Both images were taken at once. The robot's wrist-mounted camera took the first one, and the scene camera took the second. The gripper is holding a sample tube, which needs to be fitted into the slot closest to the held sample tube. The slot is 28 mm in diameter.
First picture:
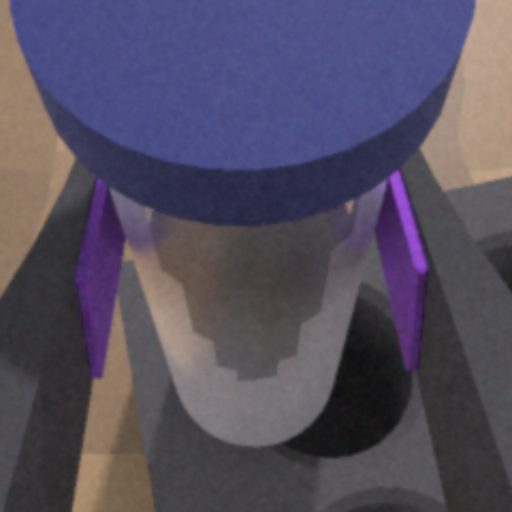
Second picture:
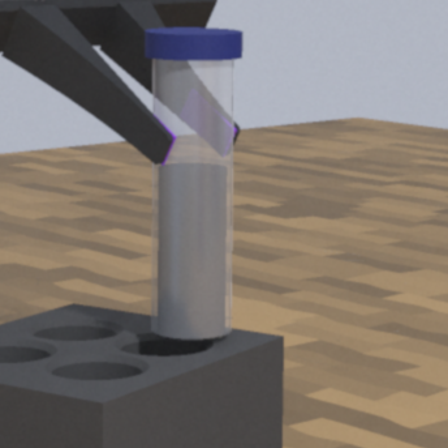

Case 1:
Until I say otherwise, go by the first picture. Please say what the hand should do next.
Move the sample tube 12.0 mm to the right and 1.6 mm further from the camera. Then push it straight in.
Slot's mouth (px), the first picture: (328, 366)
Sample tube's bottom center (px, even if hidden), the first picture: (253, 364)
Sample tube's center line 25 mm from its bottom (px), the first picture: (252, 314)
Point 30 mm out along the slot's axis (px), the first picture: (342, 305)
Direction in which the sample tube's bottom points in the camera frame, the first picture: [0.03, 0.48, 0.88]
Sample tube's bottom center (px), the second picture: (191, 332)
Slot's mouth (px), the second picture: (163, 344)
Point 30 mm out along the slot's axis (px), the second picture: (164, 251)
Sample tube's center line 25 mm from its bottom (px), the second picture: (191, 256)
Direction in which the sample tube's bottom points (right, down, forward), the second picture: [-0.01, 0.99, 0.12]
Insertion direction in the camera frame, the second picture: [-0.01, 0.99, 0.12]
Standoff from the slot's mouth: 1.8 mm
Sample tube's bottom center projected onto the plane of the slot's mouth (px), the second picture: (191, 338)
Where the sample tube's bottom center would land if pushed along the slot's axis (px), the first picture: (253, 367)
